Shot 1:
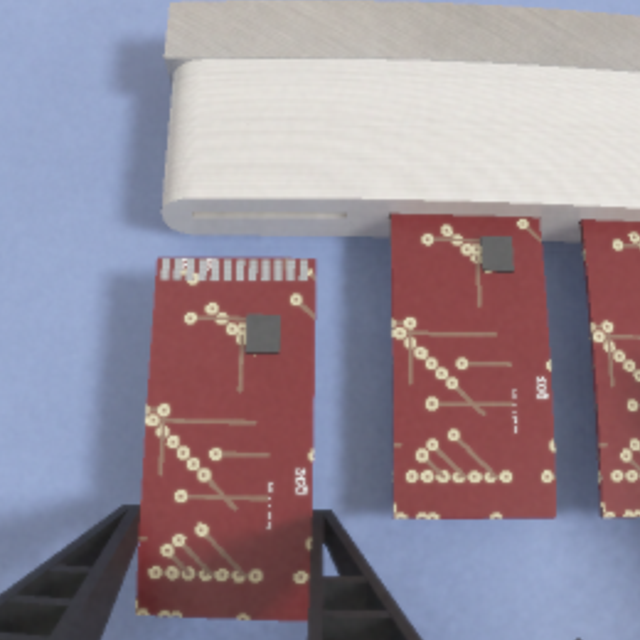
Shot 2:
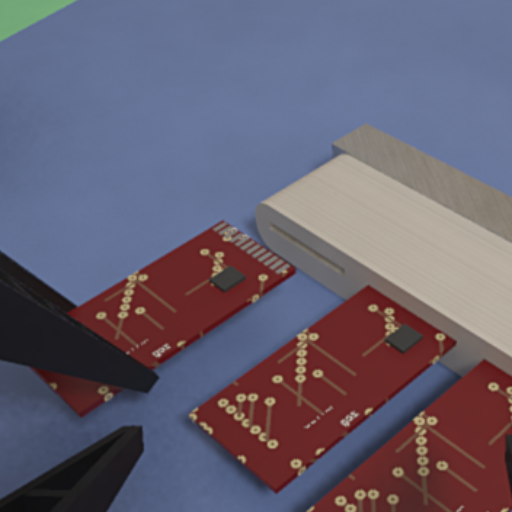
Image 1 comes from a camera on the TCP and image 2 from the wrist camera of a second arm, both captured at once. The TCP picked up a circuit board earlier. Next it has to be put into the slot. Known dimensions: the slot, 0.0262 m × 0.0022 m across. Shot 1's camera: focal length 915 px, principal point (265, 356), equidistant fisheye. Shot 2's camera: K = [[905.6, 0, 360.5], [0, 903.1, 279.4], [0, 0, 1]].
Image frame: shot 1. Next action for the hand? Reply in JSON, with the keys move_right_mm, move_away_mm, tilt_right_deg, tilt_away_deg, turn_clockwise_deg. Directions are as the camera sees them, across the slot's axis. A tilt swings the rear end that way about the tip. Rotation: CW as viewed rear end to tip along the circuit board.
{"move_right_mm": 5.1, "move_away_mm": 3.9, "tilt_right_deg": 0, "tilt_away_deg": 0, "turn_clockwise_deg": 0}
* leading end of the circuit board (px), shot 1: (236, 258)
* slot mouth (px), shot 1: (269, 214)
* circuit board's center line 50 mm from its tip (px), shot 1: (223, 576)
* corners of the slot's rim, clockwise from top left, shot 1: (191, 211), (347, 212), (347, 218), (193, 217)
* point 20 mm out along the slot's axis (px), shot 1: (265, 327)
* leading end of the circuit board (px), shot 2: (259, 245)
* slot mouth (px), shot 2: (305, 248)
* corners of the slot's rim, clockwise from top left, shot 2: (268, 221), (344, 269), (345, 276), (269, 228)
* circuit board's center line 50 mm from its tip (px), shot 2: (71, 364)
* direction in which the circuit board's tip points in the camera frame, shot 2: [0.70, -0.50, 0.51]
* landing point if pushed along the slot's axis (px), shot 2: (290, 225)
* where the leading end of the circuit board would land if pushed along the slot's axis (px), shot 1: (239, 203)
